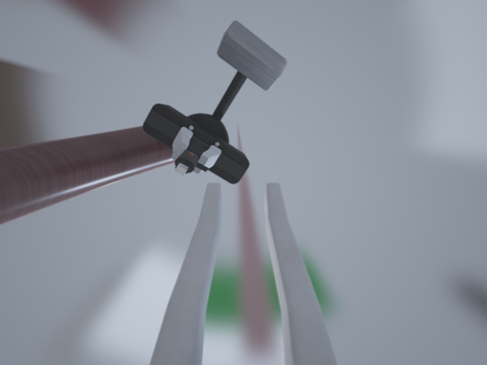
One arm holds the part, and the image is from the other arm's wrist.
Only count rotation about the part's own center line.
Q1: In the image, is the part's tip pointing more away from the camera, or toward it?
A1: Toward
